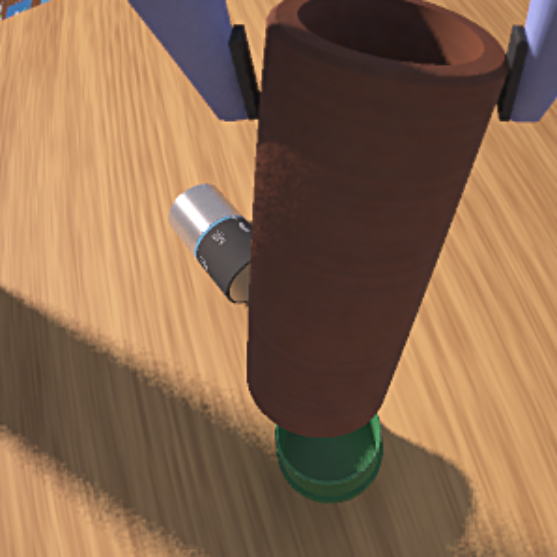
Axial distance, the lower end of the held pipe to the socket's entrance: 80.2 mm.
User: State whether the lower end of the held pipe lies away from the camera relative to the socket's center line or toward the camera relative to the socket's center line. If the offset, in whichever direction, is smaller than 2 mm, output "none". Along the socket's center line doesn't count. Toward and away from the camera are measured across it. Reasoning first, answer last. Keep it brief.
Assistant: Leading end at (317, 375), socket at (328, 431)
Gap along the axis ≈ 80.2 mm
Pushed straight in, it lands at (326, 453)
Its miss has a component of 20.8 px toward the camera
Scale that way ≈ 2.35 px/mm
Offset = 20.8 / 2.35 = 8.9 mm
Answer: Toward
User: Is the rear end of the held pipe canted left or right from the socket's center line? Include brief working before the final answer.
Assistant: Leading end at (317, 375)
50 mm back along its center line: (344, 241)
If it were straight, that would be at (306, 278)
The difference has a component of 42.8 px right
At about 4.87 px/mm, that's 42.8 / 4.87 = 8.8 mm
Its rear end leans asin(8.8 / 50) = 10° that way, so its leading end points left
Answer: Right
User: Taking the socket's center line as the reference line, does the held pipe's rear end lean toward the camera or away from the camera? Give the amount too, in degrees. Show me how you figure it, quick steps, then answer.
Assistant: If it were straight, the held pipe would be seen about 23° from end-on
It's seen about 35° from end-on
Its rear end leans 35 - 23 = 12° away from the camera, so its leading end points toward the camera
Answer: Away, 12 deg
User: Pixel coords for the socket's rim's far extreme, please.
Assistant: (323, 385)
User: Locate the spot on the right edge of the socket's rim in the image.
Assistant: (377, 426)
